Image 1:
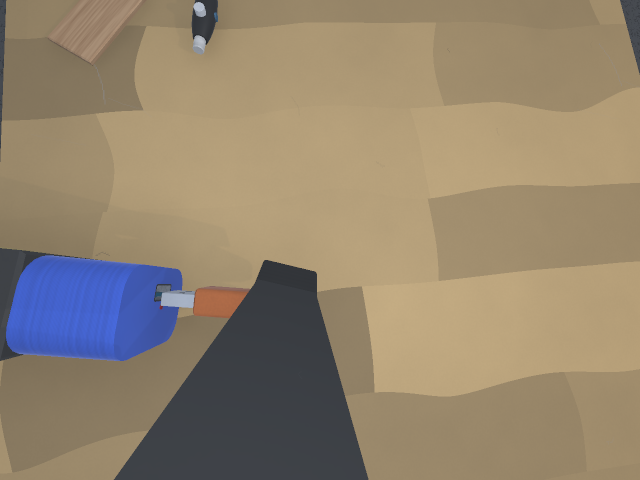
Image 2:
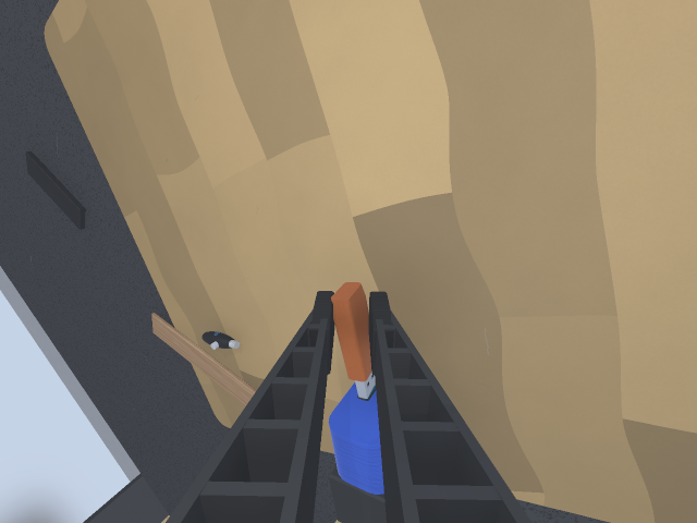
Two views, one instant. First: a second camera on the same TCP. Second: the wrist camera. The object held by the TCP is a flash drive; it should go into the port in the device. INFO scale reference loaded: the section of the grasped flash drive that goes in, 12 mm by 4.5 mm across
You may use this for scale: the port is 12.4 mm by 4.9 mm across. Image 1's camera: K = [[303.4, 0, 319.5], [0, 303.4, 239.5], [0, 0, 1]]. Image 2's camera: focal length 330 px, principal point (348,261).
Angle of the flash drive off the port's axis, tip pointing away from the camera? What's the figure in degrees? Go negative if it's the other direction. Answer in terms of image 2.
3.6
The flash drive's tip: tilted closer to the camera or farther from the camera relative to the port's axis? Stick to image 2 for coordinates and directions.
Farther
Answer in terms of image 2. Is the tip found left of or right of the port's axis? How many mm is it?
Left, 0.3 mm
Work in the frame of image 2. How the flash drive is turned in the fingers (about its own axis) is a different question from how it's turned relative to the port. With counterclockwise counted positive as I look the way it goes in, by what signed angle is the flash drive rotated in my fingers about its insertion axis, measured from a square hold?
-25.1°
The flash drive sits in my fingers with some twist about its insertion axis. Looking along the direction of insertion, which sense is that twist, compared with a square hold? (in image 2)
Clockwise
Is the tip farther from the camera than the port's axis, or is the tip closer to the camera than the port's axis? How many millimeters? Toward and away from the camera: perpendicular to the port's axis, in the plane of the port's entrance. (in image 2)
Closer, 3.2 mm
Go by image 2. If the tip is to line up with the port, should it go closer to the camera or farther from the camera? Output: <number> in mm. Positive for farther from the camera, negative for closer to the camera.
3.2
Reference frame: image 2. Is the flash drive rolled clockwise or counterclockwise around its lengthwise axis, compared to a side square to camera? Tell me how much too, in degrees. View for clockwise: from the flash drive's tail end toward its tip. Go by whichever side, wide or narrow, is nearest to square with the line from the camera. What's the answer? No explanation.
Clockwise, 32.1°
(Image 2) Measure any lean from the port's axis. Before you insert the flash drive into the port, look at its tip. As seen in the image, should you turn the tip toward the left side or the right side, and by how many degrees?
The left side, 3.8 degrees
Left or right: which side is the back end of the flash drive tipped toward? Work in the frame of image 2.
Left
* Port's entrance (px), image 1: (163,292)
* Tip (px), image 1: (169,297)
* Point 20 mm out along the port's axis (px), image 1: (218,297)
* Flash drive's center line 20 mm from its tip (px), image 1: (224,301)
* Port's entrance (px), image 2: (368,390)
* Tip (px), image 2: (368,388)
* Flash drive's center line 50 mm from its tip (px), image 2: (347,296)
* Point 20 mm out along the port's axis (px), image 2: (364,354)
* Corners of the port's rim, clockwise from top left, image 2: (370,380), (379,383), (367,400), (358,397)
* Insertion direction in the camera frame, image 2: [0.13, 0.94, 0.32]
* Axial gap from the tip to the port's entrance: 3.5 mm
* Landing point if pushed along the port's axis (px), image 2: (368,394)
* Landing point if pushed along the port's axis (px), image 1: (159,296)
